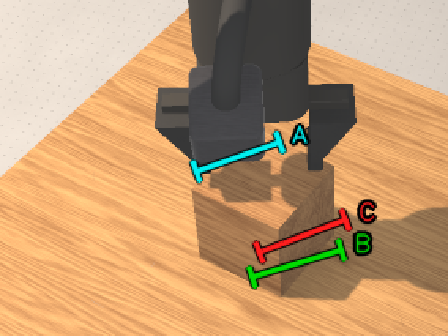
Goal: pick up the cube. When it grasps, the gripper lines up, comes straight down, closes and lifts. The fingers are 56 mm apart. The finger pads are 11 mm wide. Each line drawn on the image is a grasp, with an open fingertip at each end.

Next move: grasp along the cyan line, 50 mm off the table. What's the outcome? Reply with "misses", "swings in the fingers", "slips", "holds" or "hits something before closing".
slips
